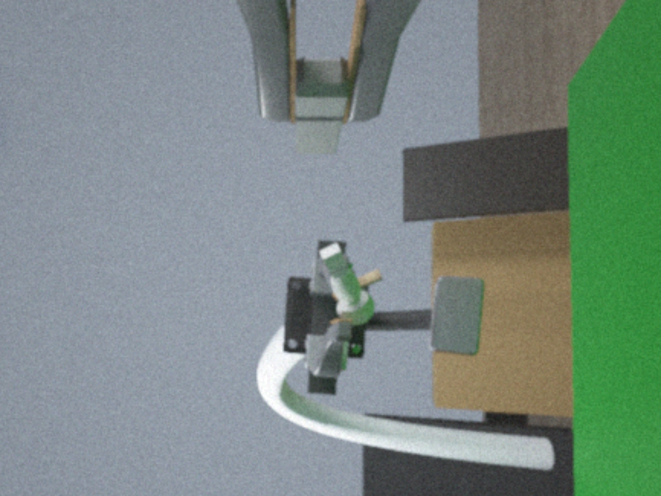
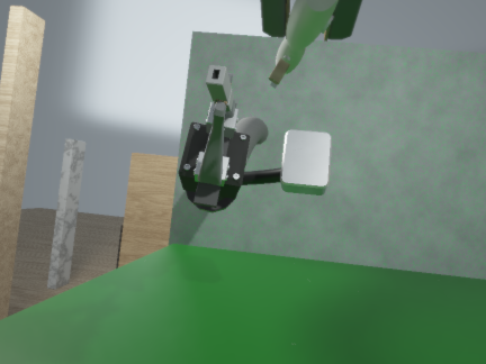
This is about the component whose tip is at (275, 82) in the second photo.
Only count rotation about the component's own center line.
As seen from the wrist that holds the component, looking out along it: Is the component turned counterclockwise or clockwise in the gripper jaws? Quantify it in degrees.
Clockwise, 28 degrees
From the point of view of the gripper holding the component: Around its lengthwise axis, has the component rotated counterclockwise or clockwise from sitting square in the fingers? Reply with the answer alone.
Clockwise
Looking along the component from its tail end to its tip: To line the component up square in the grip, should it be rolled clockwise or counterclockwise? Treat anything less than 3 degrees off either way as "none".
Counterclockwise
